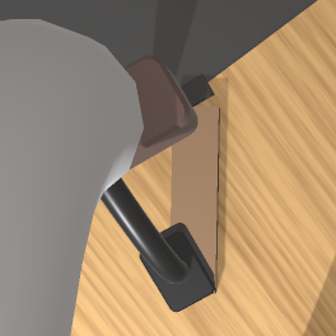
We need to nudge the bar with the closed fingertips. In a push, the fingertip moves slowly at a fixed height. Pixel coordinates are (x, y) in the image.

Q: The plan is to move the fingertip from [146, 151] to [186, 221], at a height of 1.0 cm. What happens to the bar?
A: It slides, and turns counterclockwise by about 10° (seen from above).
